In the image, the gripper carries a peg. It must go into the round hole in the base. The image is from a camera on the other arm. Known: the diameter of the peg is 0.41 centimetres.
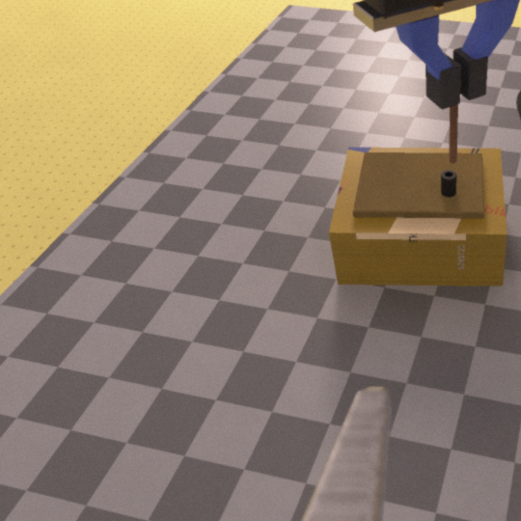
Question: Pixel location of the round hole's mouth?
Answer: (448, 174)

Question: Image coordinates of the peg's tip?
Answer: (452, 162)

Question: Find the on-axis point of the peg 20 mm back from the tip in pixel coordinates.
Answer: (453, 130)

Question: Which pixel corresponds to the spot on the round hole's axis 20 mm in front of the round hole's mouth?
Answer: (448, 142)

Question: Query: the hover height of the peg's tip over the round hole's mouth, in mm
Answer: 7.6

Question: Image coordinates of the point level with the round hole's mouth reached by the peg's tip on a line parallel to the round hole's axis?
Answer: (452, 174)

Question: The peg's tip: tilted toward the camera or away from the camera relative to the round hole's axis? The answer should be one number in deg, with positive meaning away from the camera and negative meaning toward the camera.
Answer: 0.1
